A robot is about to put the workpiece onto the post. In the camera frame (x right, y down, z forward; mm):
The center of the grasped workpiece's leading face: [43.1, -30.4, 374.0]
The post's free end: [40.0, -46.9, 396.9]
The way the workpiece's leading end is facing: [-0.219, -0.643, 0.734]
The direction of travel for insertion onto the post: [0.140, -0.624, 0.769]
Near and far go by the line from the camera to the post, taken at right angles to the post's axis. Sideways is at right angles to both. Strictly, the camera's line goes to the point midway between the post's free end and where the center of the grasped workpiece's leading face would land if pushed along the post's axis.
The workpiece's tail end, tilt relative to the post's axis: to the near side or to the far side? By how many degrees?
2° to the far side
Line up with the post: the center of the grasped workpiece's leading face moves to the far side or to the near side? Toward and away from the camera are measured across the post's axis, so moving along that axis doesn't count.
Far side
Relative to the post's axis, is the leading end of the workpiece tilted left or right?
Left
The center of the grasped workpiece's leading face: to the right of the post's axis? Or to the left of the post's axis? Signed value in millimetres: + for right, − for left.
6.9
